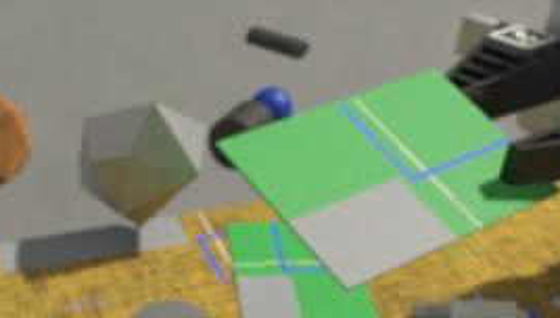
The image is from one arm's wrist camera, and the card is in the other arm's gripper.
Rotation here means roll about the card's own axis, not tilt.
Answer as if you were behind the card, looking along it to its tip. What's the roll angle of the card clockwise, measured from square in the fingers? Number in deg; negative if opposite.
-20
